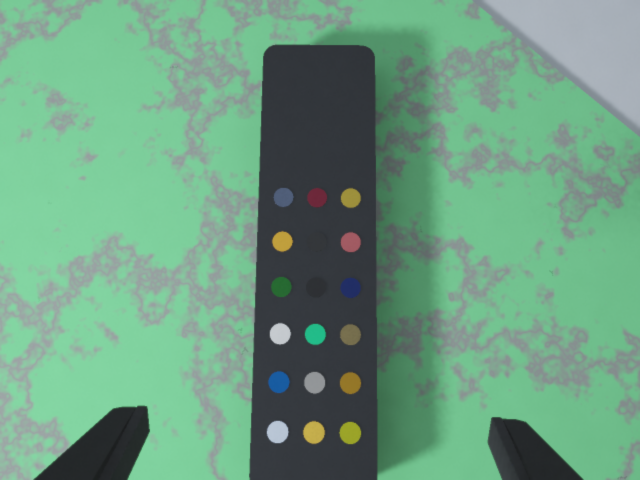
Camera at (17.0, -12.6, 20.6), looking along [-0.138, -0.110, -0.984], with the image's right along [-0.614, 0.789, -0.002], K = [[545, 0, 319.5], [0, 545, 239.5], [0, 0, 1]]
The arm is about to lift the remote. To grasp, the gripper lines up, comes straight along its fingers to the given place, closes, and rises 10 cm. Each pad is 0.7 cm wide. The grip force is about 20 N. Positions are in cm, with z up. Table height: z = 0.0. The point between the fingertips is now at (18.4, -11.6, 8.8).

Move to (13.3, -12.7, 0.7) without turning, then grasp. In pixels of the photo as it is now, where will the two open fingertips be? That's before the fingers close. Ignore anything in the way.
(286, 253) and (476, 259)

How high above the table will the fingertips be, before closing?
0.7 cm

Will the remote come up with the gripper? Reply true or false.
false
